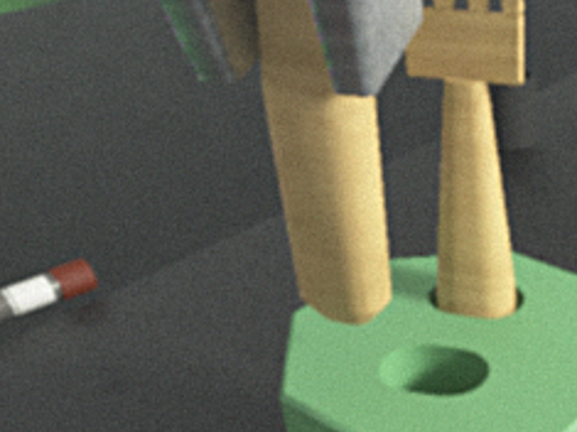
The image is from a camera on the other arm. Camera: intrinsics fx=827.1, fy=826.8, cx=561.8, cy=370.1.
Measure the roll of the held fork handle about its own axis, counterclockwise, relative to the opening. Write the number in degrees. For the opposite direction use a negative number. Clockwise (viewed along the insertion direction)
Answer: -1
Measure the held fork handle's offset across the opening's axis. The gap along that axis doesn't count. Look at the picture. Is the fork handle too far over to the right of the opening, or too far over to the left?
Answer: left
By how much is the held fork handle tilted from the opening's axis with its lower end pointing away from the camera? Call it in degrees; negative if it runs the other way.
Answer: 7
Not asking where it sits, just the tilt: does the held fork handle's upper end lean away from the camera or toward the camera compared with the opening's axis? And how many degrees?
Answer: 7 degrees toward
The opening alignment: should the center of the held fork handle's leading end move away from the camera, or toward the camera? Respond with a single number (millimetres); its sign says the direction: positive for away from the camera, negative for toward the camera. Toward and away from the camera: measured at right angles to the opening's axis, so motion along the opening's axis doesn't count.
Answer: -6.7
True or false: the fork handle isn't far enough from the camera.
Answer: False
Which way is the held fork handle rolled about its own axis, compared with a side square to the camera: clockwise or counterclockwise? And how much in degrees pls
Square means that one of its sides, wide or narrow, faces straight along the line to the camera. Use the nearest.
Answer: 29 degrees clockwise
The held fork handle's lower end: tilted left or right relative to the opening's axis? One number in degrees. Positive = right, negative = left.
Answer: -2
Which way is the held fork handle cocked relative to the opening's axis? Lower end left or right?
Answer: Left
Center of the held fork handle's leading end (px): (348, 312)
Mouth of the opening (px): (434, 369)
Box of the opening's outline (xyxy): [379, 344, 489, 396]
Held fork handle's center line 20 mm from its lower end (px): (333, 205)
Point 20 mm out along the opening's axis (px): (424, 262)
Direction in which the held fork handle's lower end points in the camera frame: [-0.07, 0.73, 0.68]
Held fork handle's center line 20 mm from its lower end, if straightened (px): (329, 198)
